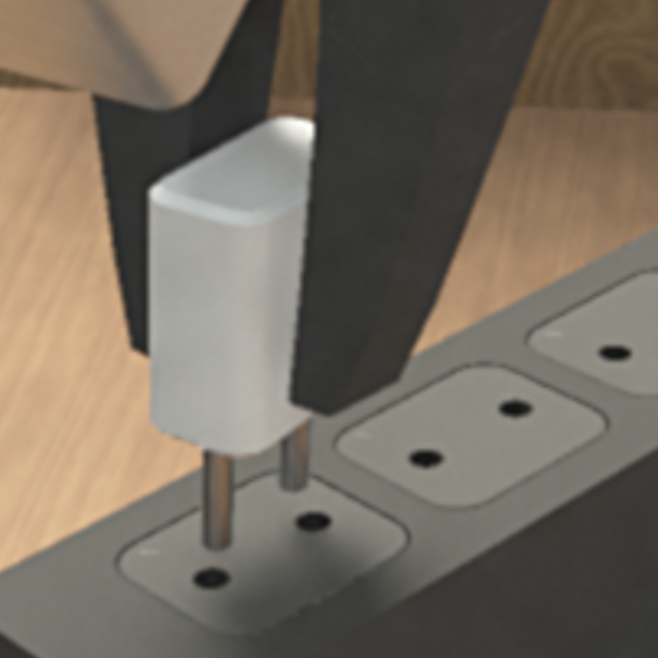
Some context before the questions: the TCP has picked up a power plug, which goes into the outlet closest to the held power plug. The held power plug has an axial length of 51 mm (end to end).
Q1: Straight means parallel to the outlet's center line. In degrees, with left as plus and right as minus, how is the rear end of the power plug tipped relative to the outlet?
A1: -4°
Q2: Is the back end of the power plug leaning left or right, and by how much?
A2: Right, 4°
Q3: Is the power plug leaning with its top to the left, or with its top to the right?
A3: Top to the right
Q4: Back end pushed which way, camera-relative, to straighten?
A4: Toward the camera.
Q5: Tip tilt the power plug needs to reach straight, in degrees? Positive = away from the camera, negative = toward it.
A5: +3°
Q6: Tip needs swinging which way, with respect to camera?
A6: Away from the camera.
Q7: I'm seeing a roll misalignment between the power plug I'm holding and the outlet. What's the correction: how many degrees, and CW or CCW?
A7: 14° CW
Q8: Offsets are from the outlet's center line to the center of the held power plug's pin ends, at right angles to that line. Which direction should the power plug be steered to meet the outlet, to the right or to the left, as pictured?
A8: It should be steered to the right.
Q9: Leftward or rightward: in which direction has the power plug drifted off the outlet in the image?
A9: Leftward
